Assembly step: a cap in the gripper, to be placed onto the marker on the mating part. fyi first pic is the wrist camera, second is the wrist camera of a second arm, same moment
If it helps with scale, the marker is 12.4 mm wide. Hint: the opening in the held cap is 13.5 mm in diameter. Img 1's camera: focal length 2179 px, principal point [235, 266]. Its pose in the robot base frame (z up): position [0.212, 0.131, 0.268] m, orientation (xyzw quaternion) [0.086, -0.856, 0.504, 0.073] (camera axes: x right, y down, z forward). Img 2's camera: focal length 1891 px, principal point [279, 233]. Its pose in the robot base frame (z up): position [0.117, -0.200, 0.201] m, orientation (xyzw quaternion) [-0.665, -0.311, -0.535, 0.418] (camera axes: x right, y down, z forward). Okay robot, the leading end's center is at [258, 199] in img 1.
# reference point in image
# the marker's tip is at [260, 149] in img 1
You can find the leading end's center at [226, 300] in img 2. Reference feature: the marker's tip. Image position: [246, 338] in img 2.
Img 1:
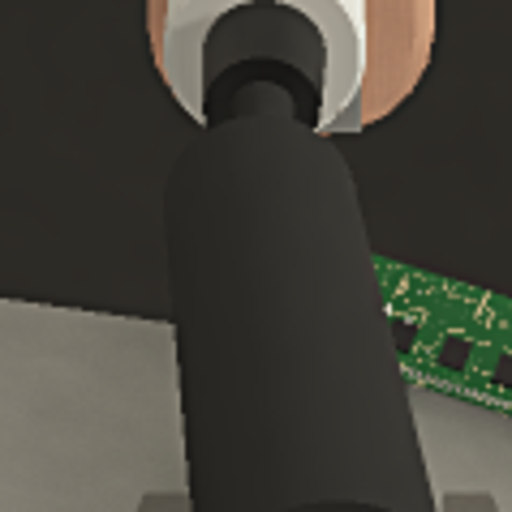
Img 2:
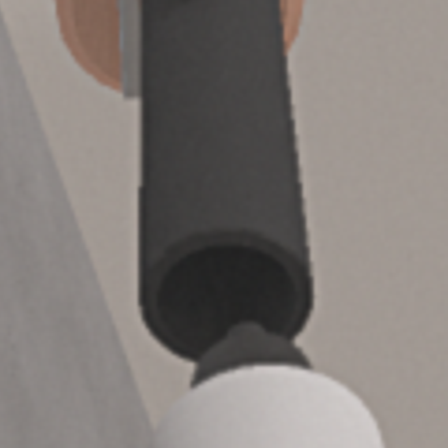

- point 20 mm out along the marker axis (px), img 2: [231, 232]
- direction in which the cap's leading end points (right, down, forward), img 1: [-0.07, -0.49, 0.87]

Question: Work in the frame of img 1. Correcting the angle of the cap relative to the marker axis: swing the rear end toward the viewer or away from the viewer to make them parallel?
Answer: away

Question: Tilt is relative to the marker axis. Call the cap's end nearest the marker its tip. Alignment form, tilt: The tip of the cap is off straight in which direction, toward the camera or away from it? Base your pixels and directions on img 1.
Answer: The tip is off straight by 2.4° away from the camera.
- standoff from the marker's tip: 7 mm

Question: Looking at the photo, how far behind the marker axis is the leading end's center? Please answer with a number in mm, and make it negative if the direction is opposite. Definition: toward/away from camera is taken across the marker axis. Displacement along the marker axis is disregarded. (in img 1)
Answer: 1
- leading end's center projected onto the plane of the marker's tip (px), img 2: [231, 339]
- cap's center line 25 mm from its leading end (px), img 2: [218, 158]
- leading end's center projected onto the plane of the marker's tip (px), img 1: [260, 161]
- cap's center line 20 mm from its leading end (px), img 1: [278, 314]
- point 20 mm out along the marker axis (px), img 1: [255, 263]
